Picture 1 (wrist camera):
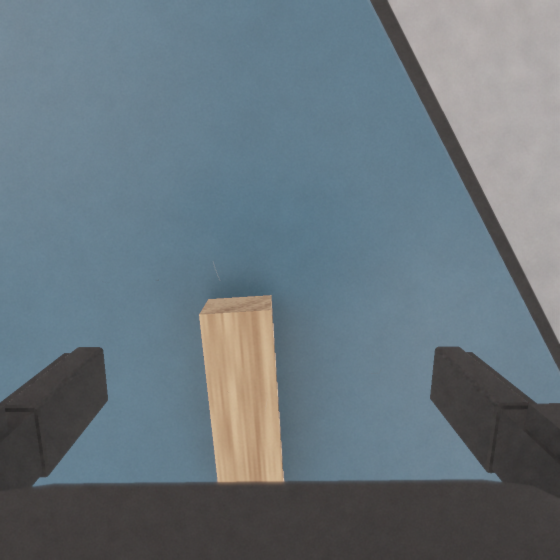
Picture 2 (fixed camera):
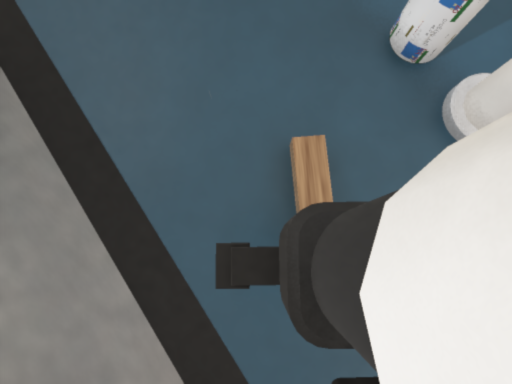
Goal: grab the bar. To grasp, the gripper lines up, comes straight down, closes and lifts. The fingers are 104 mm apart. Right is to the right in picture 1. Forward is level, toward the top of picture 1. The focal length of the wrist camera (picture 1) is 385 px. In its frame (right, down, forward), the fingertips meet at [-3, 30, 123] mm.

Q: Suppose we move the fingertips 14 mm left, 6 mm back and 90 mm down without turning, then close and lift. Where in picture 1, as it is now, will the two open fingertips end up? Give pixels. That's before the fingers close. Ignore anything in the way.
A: [151, 309] and [340, 309]

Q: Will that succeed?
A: Yes
